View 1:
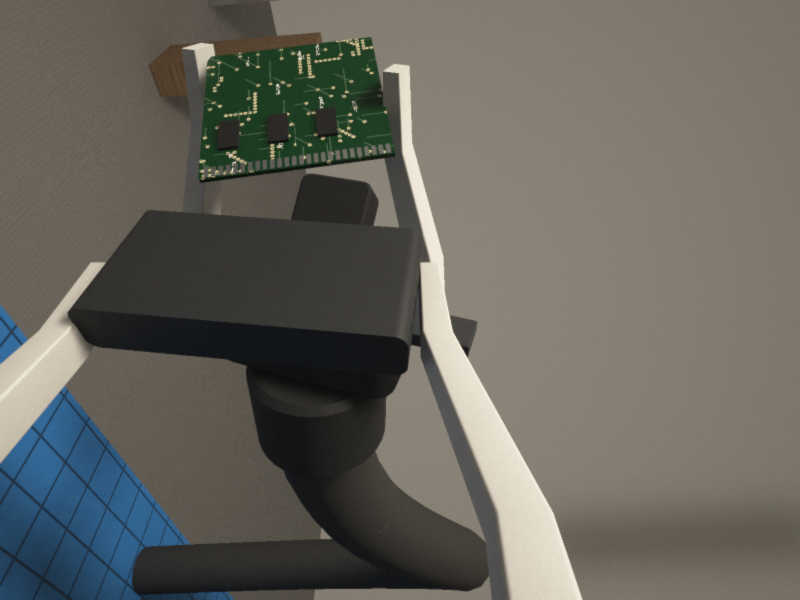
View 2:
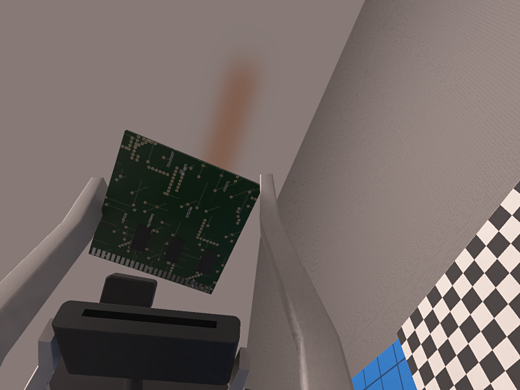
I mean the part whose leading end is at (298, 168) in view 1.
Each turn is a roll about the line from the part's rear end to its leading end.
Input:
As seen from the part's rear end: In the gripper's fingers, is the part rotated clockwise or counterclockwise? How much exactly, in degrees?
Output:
3.1° counterclockwise
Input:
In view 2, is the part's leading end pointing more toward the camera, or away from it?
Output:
away
